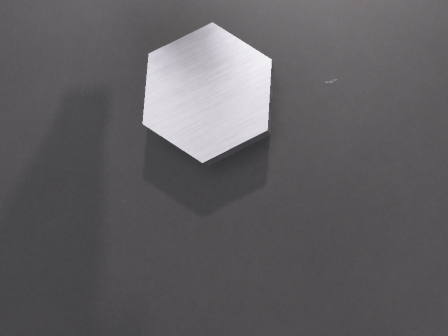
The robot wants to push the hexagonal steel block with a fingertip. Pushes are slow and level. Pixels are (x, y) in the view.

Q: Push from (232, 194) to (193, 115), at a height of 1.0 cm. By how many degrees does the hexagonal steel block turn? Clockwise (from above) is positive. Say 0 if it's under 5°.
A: 28
